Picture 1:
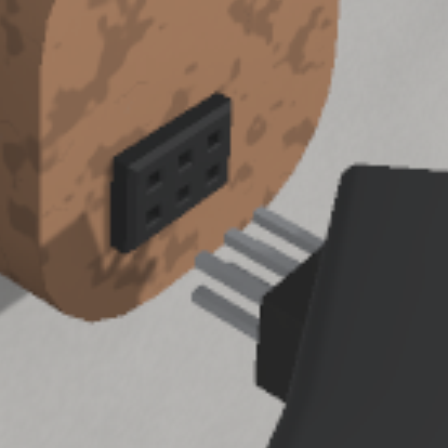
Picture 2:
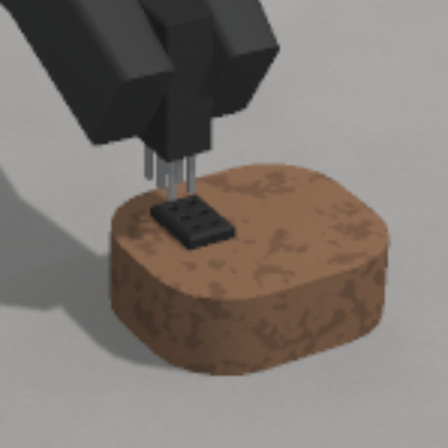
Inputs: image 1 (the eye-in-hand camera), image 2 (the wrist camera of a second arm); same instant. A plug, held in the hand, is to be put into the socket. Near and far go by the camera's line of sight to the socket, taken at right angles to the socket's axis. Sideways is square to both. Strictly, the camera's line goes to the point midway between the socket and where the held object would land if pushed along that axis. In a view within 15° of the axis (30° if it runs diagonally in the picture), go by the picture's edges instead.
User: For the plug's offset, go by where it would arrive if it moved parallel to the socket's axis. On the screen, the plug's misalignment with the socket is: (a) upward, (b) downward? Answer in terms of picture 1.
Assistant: (b) downward
